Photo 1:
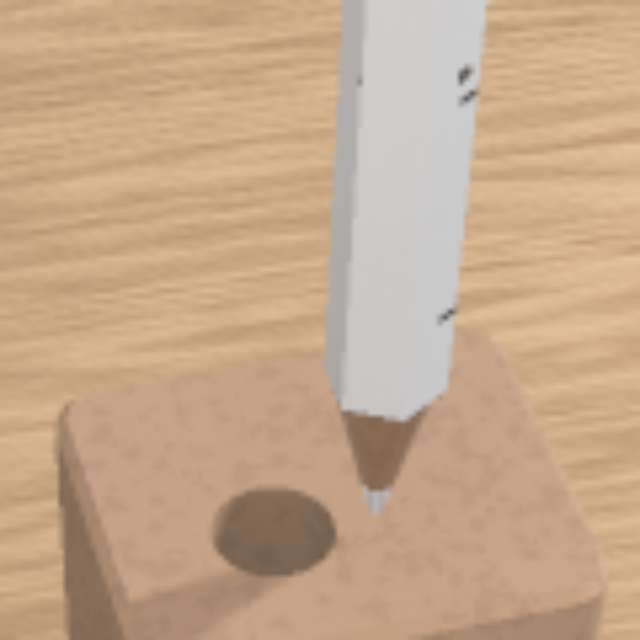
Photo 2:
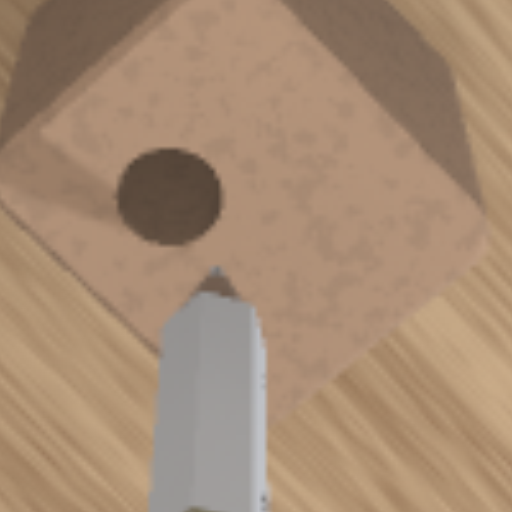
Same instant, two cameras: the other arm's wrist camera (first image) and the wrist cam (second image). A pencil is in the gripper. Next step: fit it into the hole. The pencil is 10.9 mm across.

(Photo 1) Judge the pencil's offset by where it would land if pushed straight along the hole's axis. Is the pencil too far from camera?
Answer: Yes
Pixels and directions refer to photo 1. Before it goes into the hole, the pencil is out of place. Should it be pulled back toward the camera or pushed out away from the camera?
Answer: Pulled back
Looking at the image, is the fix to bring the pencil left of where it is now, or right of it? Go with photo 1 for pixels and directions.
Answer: The fix is to bring it left.
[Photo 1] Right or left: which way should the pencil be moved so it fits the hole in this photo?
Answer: left
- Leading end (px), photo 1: [375, 509]
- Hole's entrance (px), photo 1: [273, 531]
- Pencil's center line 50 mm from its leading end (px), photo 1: [412, 25]
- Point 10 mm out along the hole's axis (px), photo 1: [275, 449]
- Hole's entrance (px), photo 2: [169, 197]
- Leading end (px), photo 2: [216, 271]
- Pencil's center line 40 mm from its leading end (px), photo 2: [210, 461]
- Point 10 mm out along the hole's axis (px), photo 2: [166, 236]
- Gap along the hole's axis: 2 mm
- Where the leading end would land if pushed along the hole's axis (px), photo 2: [216, 263]
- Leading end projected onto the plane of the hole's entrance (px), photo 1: [374, 525]
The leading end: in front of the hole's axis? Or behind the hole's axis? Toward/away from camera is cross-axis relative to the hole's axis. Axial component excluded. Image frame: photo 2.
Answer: Behind
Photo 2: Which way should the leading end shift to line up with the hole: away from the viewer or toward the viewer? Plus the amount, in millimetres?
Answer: Toward, 7 mm
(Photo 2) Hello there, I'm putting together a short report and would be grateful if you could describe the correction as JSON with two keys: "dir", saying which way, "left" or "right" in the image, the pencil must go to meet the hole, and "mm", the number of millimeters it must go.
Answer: {"dir": "left", "mm": 5}
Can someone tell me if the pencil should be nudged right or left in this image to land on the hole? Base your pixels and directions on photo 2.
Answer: It should be nudged left.
